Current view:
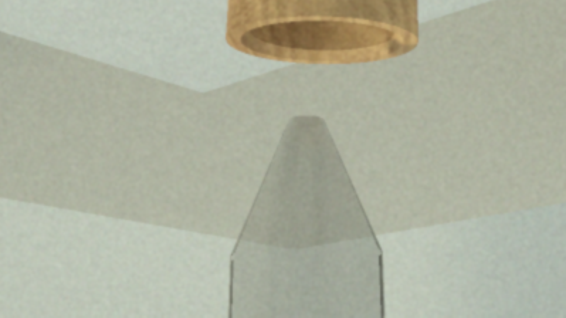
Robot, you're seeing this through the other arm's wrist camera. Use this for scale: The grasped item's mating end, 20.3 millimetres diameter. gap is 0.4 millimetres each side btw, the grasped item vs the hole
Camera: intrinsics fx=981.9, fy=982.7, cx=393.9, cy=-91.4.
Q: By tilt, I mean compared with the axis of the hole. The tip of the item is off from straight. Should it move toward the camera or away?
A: toward
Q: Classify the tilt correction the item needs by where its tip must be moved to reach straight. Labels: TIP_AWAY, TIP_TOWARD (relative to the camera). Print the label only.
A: TIP_TOWARD
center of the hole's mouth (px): (322, 42)
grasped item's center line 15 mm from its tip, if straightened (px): (302, 231)
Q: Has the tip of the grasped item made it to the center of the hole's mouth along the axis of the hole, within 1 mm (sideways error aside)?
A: no
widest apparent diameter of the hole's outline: 144 px
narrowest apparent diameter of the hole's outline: 36 px
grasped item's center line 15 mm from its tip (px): (306, 230)
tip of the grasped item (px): (306, 120)
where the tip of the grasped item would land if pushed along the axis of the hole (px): (308, 41)
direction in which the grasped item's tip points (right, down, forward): [-0.05, -0.88, 0.47]
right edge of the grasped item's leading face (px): (324, 120)
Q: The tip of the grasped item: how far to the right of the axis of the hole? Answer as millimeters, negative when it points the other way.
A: -2.0
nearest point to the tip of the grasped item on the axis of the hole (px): (320, 120)
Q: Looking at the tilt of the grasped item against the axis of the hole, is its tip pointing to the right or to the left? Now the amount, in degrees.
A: left, 2°
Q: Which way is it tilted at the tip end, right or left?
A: left
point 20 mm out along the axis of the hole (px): (318, 183)
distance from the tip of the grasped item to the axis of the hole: 2.0 mm
